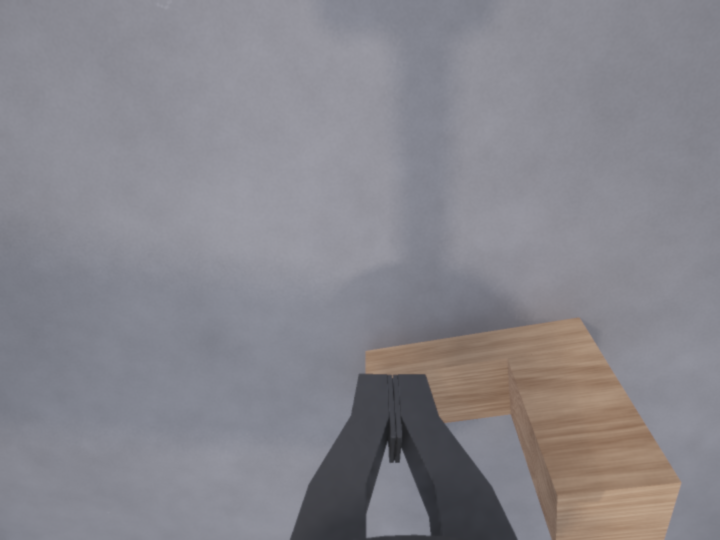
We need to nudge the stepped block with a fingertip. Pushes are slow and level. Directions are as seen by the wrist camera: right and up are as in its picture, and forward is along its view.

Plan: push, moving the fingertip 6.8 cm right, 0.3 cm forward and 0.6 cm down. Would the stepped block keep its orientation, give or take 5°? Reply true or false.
false

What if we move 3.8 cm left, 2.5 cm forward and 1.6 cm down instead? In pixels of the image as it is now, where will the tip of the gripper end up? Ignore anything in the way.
(283, 412)

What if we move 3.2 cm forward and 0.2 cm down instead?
(385, 369)

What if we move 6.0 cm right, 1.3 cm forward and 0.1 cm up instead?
(564, 373)
